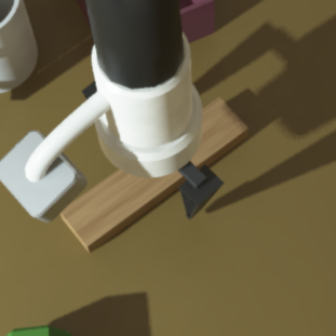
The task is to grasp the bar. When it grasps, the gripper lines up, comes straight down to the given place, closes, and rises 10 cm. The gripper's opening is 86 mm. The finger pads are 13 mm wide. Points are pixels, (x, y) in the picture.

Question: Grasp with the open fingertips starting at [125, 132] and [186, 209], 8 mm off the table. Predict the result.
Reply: It's held firmly, and lifts cleanly.
